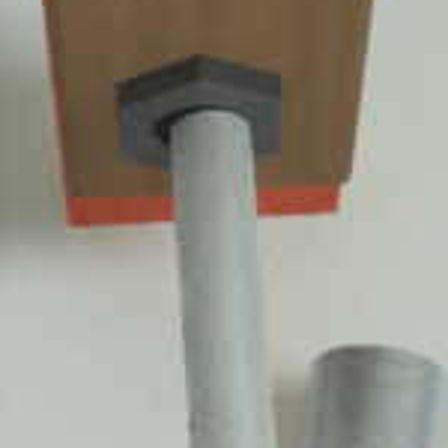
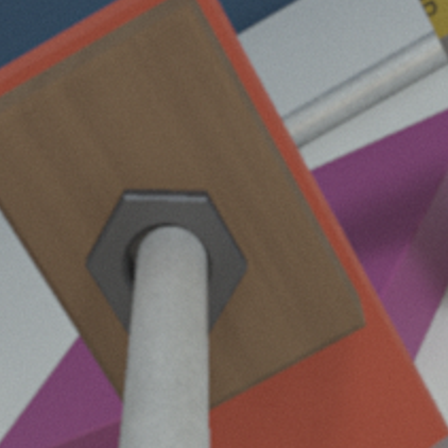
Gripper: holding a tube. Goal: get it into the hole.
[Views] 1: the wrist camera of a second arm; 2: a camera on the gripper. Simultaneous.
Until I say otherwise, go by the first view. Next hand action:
Shift the tube 1.2 mm to the left. Then slide it straight in.
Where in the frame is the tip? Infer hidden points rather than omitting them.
(210, 131)
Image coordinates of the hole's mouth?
(200, 133)
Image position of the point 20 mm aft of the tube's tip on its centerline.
(220, 275)
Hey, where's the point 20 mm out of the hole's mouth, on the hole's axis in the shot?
(210, 277)
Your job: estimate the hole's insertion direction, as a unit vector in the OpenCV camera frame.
[-0.05, -0.90, 0.43]
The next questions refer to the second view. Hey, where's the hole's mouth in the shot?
(166, 267)
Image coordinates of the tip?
(172, 261)
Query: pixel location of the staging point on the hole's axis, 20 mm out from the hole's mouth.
(164, 310)
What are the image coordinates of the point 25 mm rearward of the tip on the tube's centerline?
(169, 315)
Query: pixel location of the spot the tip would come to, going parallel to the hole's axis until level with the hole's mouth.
(172, 260)
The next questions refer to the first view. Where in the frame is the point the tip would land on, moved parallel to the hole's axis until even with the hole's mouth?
(210, 130)
